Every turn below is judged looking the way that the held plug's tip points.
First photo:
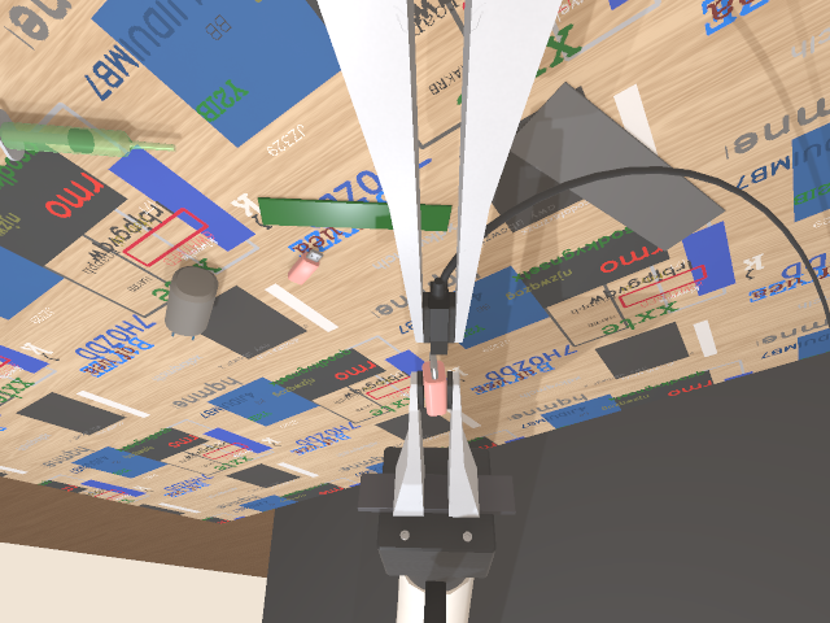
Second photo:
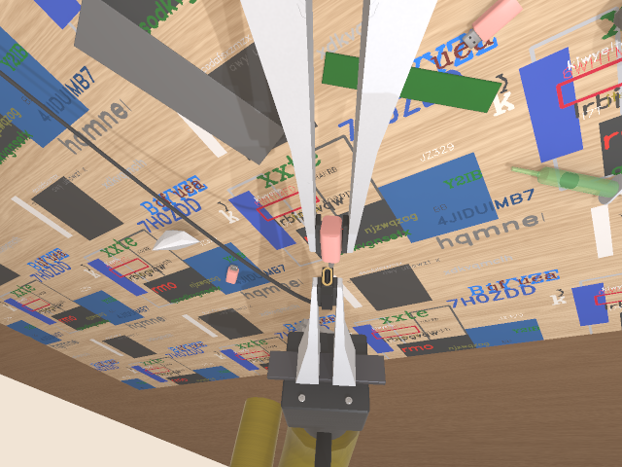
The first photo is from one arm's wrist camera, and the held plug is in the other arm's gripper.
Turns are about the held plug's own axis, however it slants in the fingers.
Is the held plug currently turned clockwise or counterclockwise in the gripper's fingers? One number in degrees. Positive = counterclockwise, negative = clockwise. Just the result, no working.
-7
